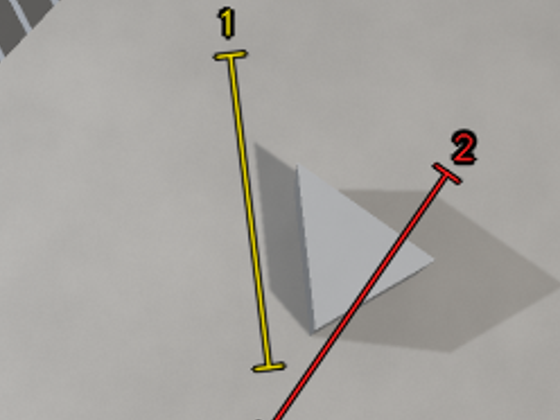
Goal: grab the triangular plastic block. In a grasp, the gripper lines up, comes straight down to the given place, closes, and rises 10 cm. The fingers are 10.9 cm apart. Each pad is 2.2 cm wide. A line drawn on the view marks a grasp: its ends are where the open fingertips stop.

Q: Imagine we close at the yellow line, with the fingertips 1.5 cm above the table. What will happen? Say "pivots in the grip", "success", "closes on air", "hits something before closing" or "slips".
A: closes on air
